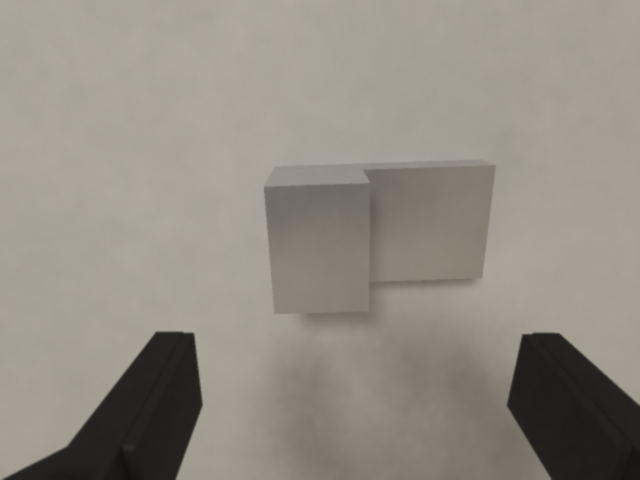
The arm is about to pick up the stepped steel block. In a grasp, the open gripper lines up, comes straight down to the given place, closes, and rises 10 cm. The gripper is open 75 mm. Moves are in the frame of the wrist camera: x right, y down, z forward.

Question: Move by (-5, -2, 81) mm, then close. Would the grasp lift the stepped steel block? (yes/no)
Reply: no

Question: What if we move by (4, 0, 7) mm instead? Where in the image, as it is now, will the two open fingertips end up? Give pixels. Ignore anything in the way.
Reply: (224, 361) and (517, 361)

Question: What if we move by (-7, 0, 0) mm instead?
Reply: (171, 369) and (485, 370)

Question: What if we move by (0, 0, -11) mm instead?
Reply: (181, 386) and (535, 386)
